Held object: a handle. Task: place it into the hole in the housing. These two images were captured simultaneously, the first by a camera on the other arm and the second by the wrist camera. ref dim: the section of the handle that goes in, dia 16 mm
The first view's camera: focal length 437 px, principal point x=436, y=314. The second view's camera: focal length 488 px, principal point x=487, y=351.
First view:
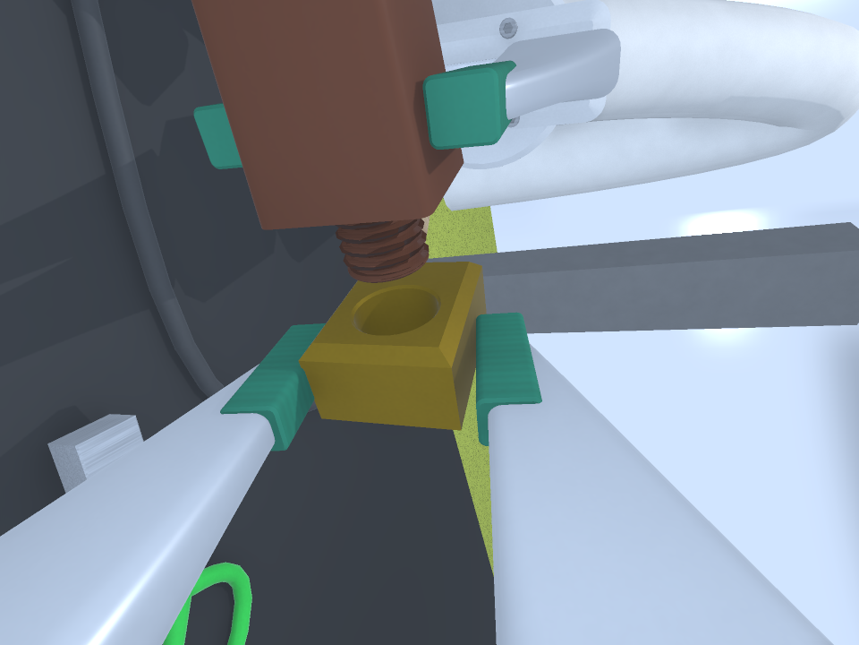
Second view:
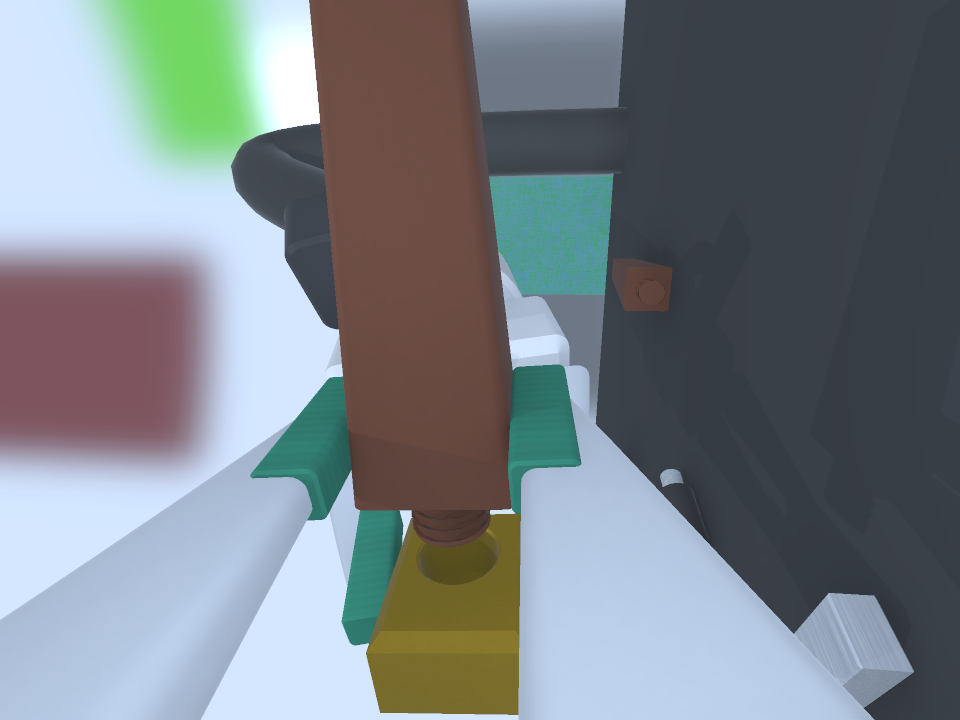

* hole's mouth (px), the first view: x=395, y=308
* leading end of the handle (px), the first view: x=389, y=263
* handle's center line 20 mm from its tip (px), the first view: x=361, y=154
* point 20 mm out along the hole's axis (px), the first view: x=373, y=210
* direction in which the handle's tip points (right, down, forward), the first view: [0.16, 0.83, 0.54]
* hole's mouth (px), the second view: x=458, y=551
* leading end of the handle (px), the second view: x=452, y=521
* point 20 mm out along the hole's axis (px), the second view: x=447, y=470
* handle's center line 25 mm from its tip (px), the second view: x=440, y=410
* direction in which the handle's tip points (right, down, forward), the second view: [0.07, 0.94, 0.34]
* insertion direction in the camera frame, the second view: [0.09, 0.94, 0.34]
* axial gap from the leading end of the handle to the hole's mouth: 8.9 mm
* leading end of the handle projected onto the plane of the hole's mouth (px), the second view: x=457, y=557
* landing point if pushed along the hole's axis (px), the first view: x=397, y=303
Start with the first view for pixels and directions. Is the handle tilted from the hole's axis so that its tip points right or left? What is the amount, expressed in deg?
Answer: 1° right
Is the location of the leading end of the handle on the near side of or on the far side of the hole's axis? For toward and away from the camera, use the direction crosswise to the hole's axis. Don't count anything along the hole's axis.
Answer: far side
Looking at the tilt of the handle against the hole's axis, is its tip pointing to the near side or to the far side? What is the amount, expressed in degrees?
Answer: 0°
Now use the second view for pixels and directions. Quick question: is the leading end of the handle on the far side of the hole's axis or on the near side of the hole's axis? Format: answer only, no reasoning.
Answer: near side
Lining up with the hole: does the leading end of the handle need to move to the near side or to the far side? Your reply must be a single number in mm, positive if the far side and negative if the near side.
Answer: 1.6
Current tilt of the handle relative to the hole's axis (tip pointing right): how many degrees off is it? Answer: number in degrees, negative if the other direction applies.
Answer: -1
